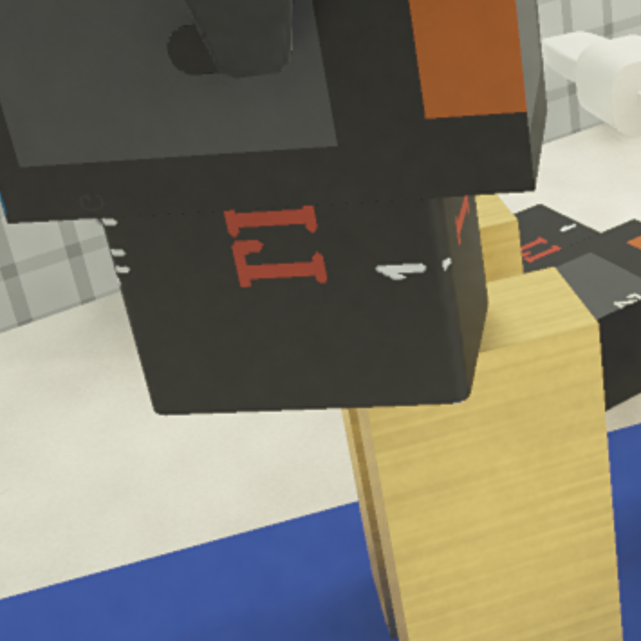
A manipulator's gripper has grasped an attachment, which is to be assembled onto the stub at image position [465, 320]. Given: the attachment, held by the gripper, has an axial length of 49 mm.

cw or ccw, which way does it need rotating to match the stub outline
ccw

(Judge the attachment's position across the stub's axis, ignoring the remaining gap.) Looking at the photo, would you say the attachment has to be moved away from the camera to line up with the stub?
Yes

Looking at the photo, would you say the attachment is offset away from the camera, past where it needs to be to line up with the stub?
No

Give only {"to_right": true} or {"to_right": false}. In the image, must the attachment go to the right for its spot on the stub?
{"to_right": true}

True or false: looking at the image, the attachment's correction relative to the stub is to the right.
True

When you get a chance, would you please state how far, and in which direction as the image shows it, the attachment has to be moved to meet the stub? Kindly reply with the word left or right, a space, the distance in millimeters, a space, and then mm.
right 14.9 mm
